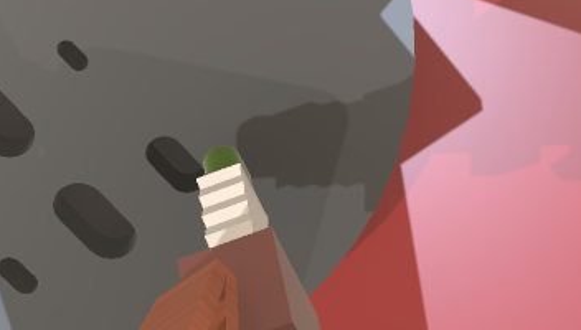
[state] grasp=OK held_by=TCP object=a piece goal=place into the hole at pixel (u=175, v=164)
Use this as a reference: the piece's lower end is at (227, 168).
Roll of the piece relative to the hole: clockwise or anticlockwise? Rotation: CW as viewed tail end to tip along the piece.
clockwise
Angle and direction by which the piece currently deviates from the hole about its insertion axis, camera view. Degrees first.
18° clockwise
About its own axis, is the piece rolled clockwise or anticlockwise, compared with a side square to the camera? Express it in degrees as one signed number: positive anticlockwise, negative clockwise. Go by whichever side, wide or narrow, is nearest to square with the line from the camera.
12
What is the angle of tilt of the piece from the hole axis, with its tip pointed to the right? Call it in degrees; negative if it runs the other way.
-10
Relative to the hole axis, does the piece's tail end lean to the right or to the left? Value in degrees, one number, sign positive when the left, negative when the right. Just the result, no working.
-10
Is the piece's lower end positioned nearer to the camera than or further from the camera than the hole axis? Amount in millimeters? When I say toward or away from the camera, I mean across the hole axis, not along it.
nearer, 2.6 mm
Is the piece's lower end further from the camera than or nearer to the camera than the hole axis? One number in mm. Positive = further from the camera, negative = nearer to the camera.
-2.6
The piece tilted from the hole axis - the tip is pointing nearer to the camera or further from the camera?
nearer
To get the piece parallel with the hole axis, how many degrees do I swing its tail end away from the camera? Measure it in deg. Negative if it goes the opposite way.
-14
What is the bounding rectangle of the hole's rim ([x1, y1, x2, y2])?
[145, 136, 205, 192]
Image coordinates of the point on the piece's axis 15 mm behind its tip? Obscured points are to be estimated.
(241, 246)
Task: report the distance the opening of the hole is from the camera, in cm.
16.9 cm
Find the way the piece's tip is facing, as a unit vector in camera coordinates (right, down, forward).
[-0.16, -0.55, 0.82]
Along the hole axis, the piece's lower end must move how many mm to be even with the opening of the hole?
4.1 mm
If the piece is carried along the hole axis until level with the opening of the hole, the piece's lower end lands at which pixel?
(227, 154)
